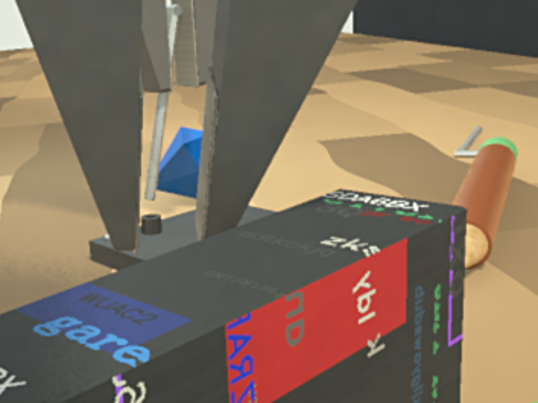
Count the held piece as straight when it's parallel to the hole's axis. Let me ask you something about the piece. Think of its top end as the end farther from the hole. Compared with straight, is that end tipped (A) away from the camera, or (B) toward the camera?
A
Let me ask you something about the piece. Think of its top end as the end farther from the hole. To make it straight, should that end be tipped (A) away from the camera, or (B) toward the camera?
B
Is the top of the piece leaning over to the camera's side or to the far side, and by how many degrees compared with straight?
To the far side, 9 degrees.
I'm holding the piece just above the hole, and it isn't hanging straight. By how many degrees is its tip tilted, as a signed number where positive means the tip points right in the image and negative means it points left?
-12°
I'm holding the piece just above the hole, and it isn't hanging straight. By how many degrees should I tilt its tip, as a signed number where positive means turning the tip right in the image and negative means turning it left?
12°
